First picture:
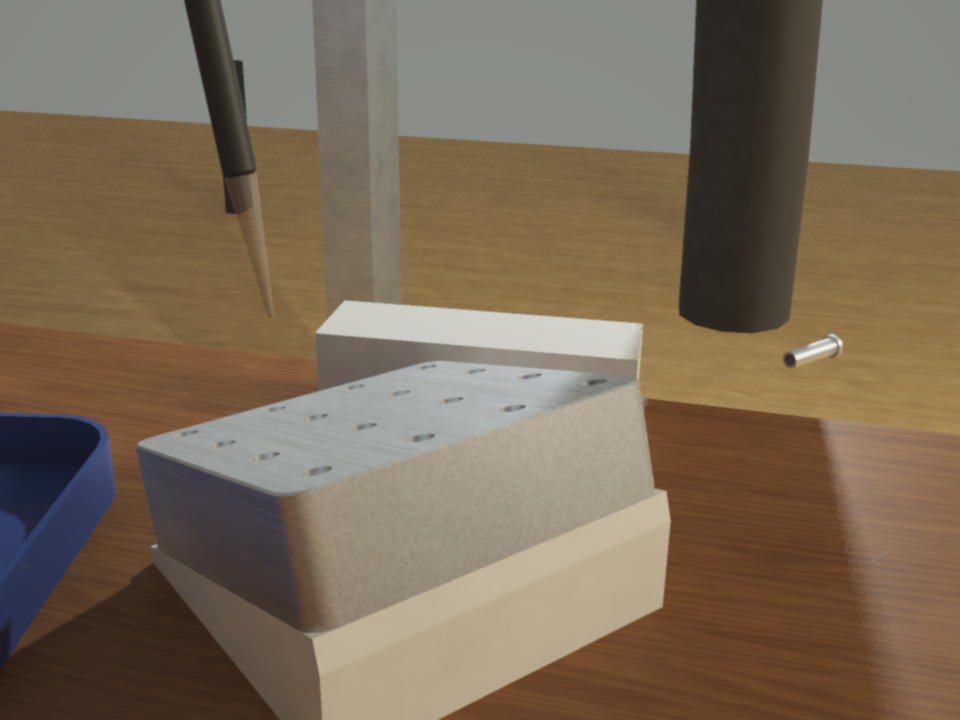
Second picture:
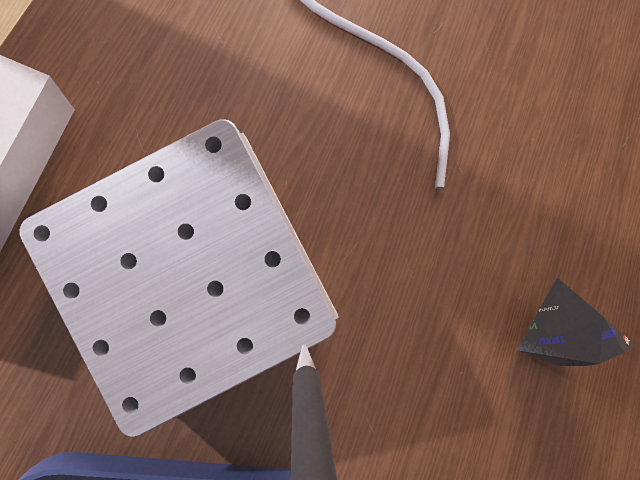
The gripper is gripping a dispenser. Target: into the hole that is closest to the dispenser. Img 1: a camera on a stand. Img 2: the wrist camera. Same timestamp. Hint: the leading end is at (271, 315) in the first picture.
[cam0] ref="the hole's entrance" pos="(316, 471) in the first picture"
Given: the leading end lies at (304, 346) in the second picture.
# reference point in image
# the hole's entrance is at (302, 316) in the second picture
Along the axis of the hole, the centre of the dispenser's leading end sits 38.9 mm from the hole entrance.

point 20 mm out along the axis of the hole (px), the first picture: (301, 390)
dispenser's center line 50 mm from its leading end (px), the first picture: (223, 96)
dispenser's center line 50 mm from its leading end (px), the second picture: (308, 404)
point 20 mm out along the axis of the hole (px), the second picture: (299, 325)
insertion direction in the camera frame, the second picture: [0.00, 0.00, 1.00]
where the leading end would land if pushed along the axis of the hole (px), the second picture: (307, 323)
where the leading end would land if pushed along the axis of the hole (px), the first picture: (302, 476)

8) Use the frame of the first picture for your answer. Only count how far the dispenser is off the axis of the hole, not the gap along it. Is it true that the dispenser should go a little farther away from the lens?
Yes

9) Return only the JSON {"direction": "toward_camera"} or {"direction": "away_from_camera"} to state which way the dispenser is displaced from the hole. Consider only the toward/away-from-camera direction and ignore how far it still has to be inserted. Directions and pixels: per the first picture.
{"direction": "toward_camera"}

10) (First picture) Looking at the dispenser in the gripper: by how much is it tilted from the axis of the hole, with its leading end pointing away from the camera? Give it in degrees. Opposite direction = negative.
+3.4

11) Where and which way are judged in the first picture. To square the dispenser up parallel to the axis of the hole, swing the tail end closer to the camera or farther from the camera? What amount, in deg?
farther, 3.4°

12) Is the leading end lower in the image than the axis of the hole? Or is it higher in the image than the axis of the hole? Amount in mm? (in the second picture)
lower, 3.4 mm

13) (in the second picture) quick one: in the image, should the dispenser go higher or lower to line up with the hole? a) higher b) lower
a
